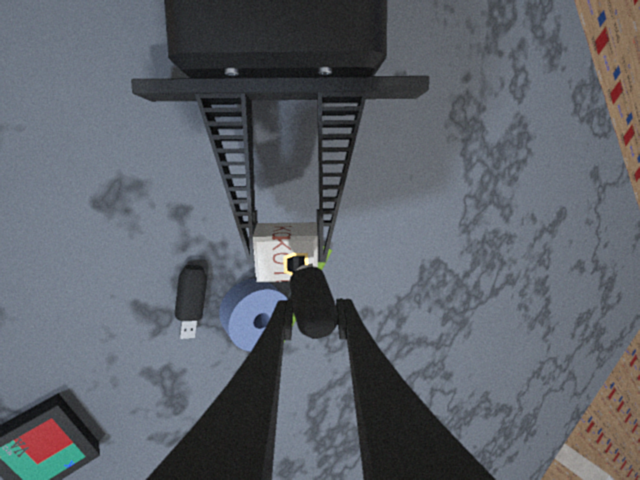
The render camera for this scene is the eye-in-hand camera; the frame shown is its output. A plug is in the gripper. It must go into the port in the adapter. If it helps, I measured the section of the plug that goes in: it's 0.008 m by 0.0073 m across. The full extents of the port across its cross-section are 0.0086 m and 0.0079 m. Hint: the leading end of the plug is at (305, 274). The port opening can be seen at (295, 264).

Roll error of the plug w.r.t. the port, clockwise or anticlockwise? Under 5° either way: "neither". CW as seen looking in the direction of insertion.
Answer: Anticlockwise
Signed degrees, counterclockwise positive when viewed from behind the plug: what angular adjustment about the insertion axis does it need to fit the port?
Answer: -13
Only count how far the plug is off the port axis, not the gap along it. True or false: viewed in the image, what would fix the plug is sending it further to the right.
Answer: False
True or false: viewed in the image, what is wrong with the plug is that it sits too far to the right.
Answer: True
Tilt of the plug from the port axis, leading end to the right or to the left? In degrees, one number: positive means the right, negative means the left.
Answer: -5
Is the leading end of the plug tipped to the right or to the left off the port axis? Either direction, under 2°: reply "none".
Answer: Left
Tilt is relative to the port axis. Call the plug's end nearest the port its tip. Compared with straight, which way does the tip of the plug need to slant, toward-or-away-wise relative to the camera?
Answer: Toward the camera
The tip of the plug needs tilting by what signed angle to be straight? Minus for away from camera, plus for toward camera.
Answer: +10°
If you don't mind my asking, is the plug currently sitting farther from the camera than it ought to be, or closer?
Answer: closer
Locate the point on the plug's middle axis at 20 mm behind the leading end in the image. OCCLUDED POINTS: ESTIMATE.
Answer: (311, 294)
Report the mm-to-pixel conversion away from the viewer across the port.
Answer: 2.1
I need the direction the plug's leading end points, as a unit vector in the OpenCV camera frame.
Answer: [-0.12, -0.26, 0.96]
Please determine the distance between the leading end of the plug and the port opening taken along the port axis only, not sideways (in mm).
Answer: 13.3 mm
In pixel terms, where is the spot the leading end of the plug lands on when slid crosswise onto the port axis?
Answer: (294, 280)
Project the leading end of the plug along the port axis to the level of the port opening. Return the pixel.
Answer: (306, 259)
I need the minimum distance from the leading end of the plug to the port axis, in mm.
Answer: 5.1 mm
